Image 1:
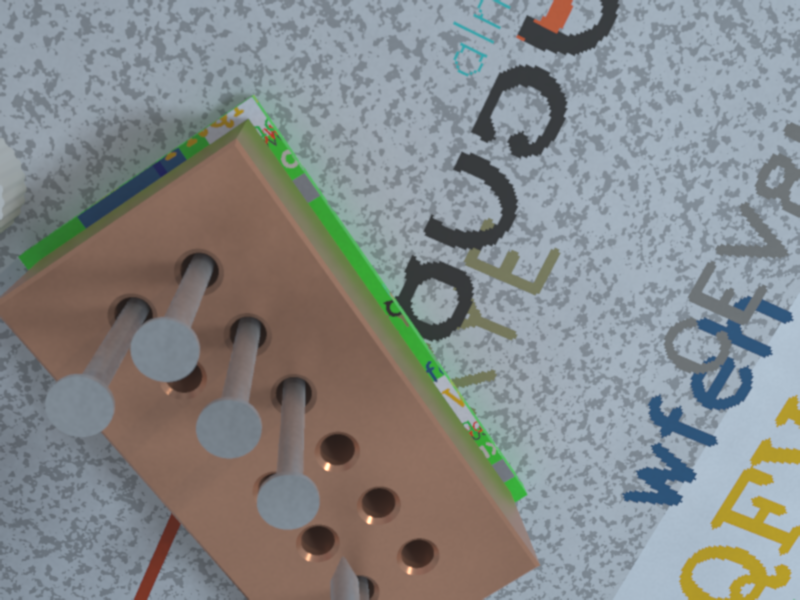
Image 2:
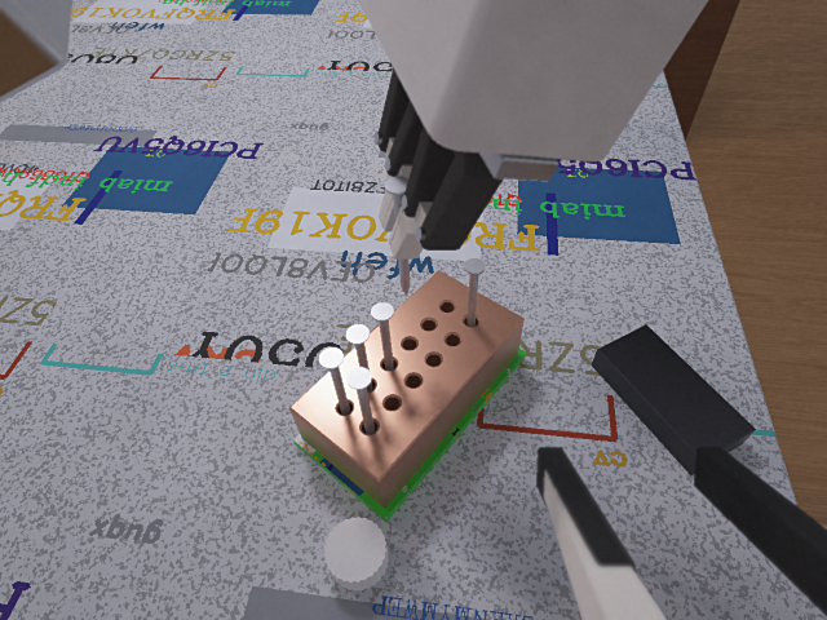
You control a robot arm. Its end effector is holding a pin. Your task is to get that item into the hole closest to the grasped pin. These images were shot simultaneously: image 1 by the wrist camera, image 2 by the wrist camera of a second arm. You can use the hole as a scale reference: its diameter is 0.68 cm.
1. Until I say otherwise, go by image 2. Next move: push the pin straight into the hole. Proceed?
Yes. It's lined up and straight, so guide it straight in.
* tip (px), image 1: [343, 558]
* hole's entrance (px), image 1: [337, 452]
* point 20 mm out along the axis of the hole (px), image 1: [340, 508]
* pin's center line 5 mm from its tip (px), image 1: [344, 577]
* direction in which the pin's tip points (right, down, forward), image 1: [-0.09, -0.31, 0.95]
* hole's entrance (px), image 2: [409, 343]
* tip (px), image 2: [406, 295]
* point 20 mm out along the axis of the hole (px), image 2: [407, 316]
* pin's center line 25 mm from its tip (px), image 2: [403, 252]
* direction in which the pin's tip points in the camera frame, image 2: [0.04, 0.64, 0.77]
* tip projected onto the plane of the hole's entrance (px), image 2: [409, 343]
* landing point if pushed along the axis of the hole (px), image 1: [337, 452]
